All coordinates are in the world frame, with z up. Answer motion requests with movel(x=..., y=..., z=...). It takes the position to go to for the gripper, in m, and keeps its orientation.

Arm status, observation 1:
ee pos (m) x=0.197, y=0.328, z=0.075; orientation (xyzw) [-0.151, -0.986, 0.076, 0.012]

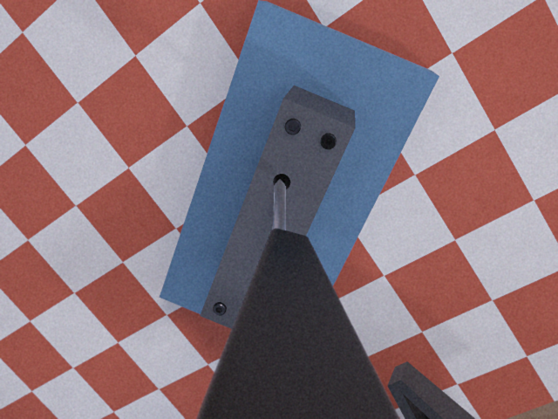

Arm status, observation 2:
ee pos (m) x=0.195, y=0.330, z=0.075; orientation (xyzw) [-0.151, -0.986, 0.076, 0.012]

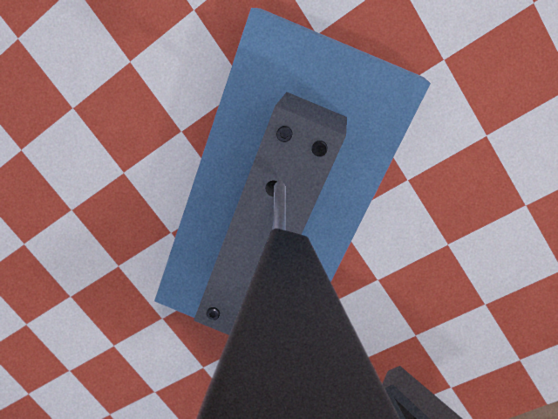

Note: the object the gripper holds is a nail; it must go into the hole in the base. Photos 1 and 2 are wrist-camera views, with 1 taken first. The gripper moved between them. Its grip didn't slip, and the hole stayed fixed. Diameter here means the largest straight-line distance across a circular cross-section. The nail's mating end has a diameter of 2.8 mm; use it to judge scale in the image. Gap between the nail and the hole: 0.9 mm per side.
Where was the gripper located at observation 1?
x=0.197, y=0.328, z=0.075

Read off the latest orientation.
[-0.151, -0.986, 0.076, 0.012]

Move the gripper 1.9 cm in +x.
movel(x=0.214, y=0.330, z=0.075)
